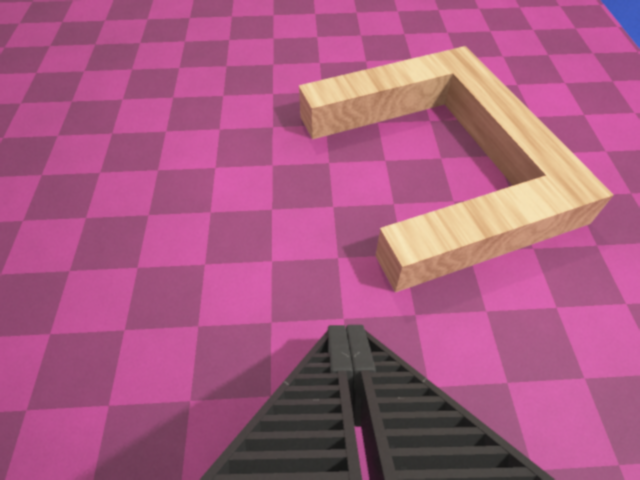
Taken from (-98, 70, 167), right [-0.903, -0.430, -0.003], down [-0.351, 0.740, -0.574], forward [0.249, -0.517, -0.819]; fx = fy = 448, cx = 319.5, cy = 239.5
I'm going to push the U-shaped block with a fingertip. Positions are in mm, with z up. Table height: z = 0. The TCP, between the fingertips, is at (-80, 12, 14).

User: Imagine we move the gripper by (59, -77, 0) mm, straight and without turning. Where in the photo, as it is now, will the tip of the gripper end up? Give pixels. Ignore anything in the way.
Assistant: (296, 159)

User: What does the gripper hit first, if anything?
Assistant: Nothing

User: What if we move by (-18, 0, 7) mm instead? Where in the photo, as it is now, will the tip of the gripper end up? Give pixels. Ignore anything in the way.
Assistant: (394, 362)

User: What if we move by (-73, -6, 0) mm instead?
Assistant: (559, 426)

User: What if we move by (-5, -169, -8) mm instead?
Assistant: (472, 97)

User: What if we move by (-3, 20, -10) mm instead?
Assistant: (329, 412)
